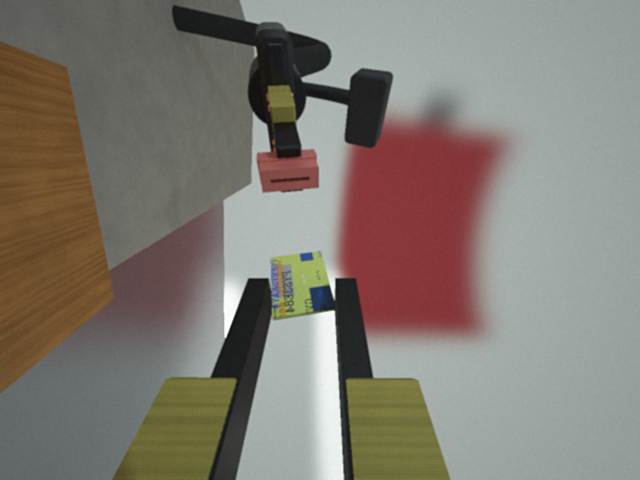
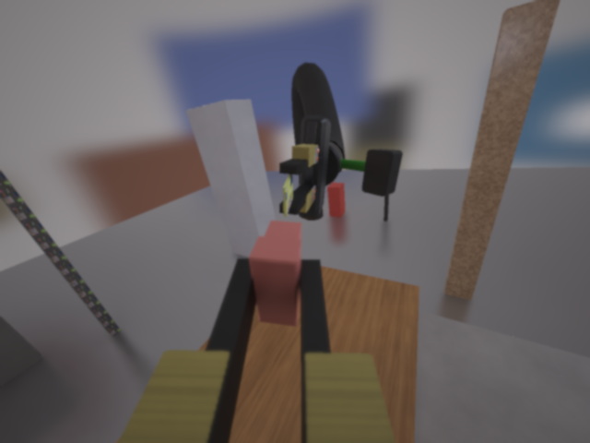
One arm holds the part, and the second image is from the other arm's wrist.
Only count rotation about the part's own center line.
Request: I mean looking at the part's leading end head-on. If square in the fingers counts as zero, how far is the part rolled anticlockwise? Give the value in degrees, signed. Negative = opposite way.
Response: 0.6
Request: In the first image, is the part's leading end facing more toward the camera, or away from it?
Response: away
